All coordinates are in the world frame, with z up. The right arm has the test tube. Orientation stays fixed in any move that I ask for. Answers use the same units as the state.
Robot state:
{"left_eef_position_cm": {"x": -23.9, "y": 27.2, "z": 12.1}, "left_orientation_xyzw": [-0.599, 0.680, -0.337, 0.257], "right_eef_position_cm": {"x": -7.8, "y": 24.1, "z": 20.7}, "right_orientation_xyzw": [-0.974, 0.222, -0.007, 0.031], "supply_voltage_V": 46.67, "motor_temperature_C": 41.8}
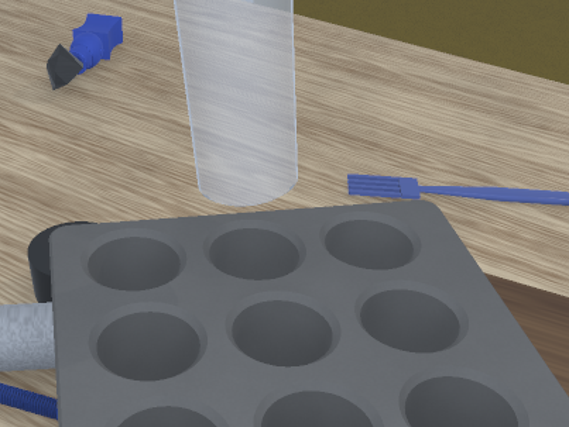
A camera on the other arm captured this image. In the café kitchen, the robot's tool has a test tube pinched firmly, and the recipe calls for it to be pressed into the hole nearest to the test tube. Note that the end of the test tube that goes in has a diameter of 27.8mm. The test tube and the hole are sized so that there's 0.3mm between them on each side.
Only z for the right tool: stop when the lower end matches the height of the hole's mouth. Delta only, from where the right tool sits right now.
{"x": 0.0, "y": 0.0, "z": -2.7}

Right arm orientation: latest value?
[-0.974, 0.222, -0.007, 0.031]

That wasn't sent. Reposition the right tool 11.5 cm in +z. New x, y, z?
{"x": -7.8, "y": 24.1, "z": 32.2}
